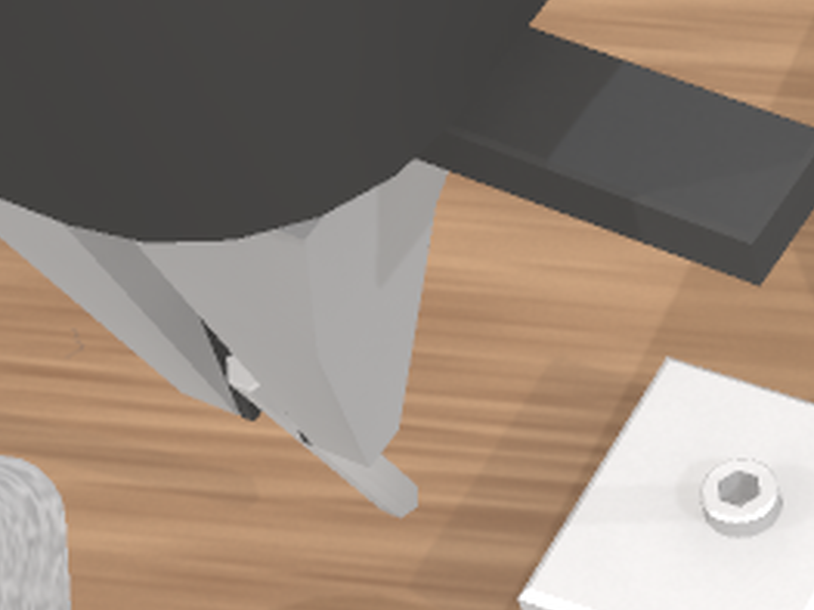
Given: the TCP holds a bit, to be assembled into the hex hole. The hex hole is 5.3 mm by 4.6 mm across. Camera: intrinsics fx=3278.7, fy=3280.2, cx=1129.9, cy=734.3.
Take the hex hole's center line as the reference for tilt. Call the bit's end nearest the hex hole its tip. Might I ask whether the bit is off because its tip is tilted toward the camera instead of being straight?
No
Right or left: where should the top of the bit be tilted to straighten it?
right
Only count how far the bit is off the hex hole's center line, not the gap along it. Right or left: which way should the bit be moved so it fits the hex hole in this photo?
right
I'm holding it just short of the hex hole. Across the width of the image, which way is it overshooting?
To the left.
